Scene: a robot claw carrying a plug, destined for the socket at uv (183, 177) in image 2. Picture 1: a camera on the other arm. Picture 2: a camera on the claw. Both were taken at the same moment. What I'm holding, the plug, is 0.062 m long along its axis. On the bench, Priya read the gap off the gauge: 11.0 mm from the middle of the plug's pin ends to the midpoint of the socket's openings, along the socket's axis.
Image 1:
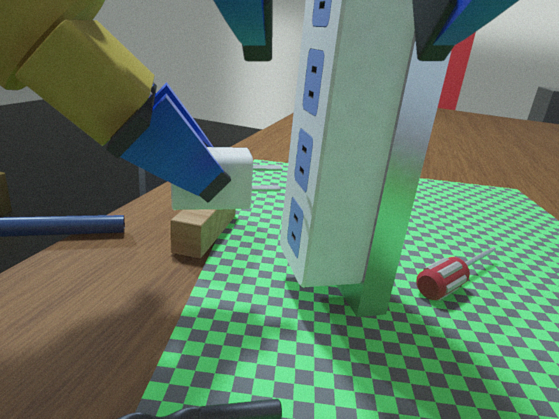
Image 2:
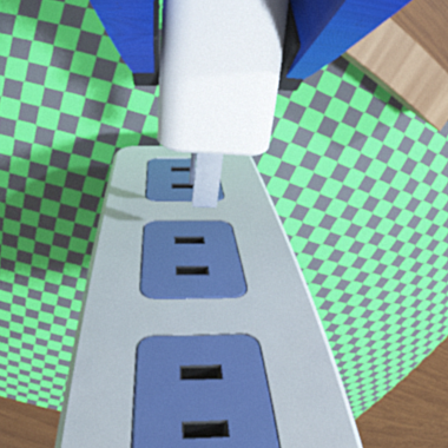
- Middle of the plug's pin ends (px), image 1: [281, 178]
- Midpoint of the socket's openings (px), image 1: [294, 227]
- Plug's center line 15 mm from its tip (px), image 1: [255, 178]
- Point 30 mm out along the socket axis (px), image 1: [246, 228]
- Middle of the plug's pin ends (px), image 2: [201, 194]
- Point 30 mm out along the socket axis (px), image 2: [185, 95]
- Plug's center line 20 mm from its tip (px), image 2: [208, 126]
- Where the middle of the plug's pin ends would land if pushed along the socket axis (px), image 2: [199, 227]
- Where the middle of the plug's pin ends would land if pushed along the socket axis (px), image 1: [298, 178]
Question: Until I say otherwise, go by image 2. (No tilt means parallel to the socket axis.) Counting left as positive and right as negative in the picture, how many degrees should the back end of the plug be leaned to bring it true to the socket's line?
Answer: 2°
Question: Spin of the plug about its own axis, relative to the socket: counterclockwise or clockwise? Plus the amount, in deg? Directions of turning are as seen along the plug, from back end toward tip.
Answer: 0 degrees
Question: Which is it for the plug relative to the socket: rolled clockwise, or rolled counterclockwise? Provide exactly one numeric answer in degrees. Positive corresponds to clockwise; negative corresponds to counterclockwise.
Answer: 0
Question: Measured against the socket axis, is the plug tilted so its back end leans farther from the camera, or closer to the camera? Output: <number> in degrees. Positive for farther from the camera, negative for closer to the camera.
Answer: 1
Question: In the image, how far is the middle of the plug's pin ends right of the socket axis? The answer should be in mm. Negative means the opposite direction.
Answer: 6.0
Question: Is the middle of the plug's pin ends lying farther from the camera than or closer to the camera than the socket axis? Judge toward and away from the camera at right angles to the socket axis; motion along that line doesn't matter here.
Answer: Closer
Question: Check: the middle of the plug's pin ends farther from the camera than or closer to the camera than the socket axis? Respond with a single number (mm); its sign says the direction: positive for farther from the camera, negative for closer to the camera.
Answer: -30.5
